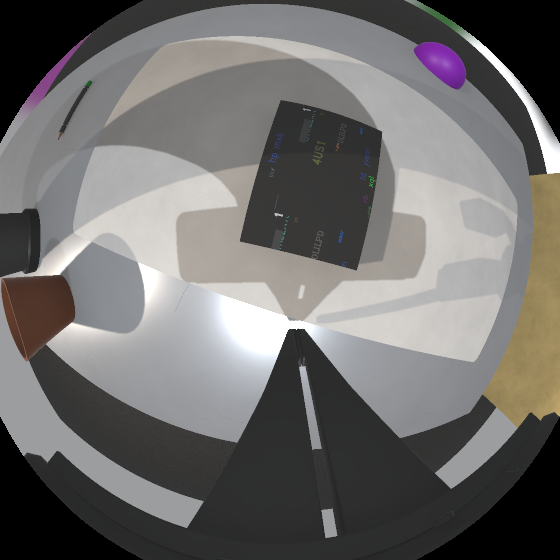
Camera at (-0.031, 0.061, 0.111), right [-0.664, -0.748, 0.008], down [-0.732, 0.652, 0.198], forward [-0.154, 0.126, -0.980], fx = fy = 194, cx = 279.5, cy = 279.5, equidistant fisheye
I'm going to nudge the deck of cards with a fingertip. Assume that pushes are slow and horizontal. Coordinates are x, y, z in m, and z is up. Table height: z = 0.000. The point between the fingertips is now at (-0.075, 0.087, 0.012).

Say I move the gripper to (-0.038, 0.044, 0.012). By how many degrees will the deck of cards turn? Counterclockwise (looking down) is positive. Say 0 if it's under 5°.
0

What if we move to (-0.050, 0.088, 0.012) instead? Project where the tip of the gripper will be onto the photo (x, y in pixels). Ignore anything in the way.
(265, 303)

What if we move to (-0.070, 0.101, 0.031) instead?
(270, 359)
